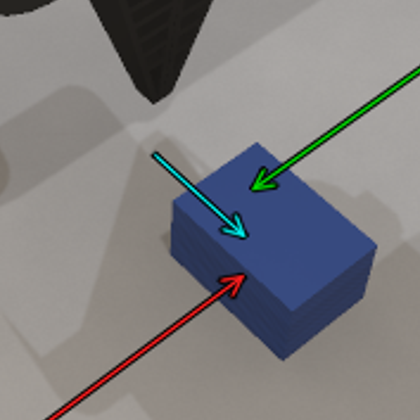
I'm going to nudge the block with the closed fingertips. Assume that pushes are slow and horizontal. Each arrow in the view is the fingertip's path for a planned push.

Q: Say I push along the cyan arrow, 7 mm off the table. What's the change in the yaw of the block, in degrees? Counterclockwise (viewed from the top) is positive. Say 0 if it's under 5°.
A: 0
